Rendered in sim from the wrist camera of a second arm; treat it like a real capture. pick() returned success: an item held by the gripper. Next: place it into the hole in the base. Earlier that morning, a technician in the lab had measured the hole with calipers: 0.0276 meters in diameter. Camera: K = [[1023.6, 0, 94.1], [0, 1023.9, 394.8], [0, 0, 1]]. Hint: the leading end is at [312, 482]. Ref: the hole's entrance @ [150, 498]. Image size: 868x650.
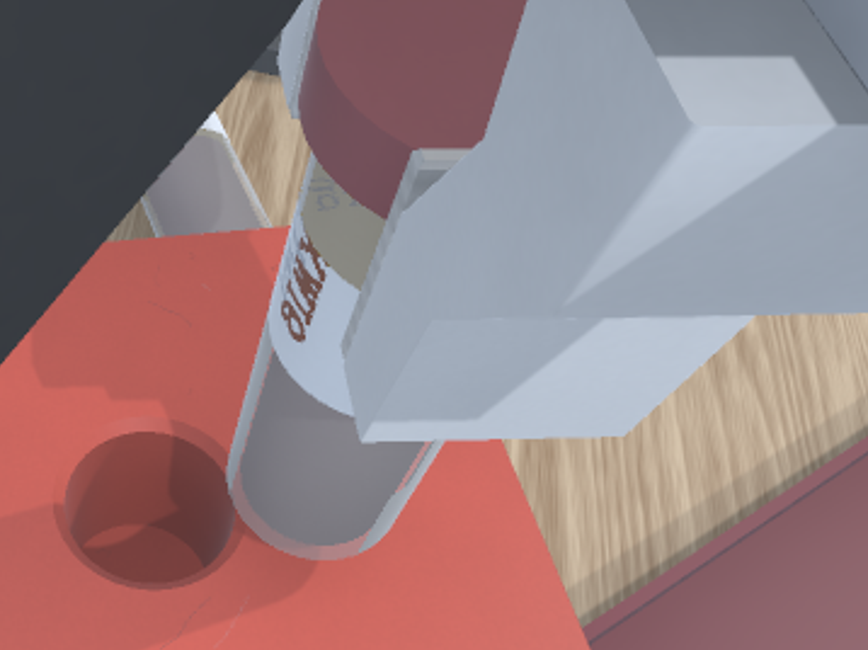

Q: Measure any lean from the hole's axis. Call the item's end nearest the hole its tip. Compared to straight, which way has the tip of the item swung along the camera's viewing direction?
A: Away from the camera
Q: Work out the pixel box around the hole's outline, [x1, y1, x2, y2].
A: [64, 425, 236, 578]
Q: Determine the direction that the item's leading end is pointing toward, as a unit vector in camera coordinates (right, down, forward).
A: [-0.02, 0.53, 0.85]
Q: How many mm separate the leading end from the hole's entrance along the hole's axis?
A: 9 mm
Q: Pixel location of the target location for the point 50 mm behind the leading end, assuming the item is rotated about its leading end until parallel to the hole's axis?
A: [401, 262]
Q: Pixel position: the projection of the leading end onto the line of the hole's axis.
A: [154, 470]
